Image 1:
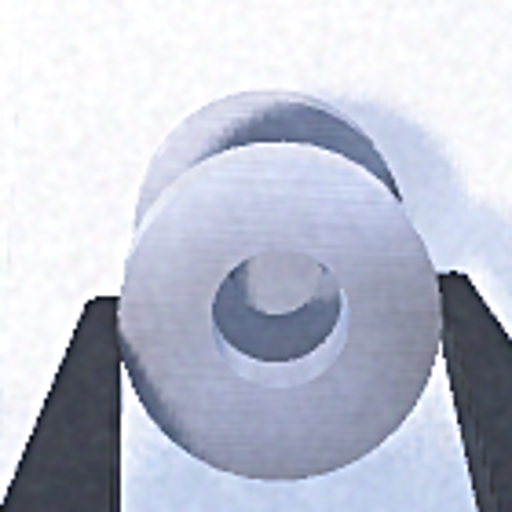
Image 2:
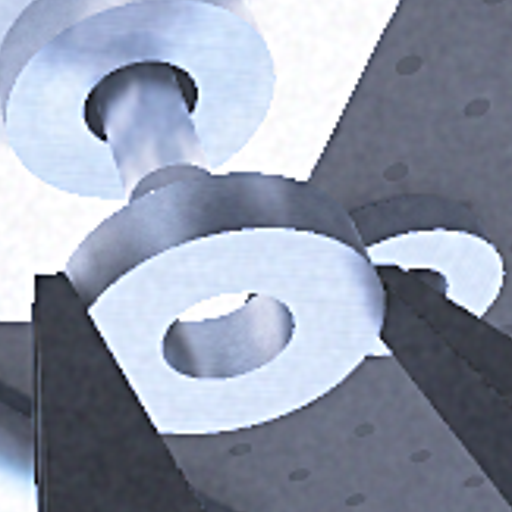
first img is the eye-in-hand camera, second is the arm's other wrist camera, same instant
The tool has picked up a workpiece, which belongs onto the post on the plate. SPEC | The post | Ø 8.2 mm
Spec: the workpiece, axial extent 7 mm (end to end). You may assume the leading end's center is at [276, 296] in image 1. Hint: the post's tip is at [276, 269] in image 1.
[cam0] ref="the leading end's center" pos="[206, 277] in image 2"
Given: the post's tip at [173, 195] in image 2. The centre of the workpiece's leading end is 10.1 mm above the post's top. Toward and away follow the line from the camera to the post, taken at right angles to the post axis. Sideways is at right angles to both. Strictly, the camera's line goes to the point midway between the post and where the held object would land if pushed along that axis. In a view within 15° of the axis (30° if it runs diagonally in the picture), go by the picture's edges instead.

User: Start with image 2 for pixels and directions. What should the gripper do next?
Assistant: It's lined up and straight, so push it straight on.
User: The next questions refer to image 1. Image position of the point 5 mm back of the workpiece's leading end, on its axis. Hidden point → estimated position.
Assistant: [279, 312]
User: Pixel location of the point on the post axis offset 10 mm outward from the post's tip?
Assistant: [281, 298]
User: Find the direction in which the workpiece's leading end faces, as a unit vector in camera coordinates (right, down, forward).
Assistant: [-0.04, 0.00, 1.00]
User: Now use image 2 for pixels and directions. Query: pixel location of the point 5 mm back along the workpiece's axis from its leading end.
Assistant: [221, 320]
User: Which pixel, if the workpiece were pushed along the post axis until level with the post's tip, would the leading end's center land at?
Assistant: [177, 197]
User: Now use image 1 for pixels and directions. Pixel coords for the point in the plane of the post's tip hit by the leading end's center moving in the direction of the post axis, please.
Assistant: [271, 267]
